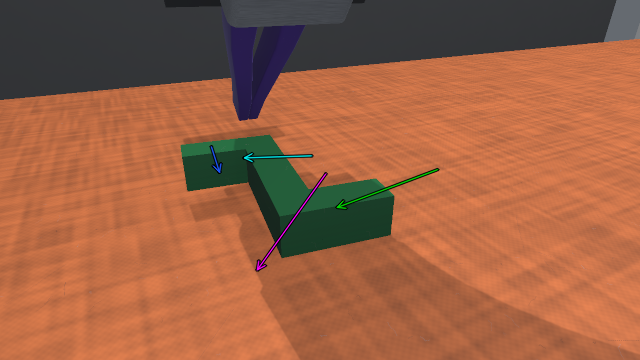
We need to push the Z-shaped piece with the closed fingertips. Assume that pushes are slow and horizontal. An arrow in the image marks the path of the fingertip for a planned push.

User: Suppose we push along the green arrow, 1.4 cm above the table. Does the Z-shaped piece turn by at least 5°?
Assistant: Yes
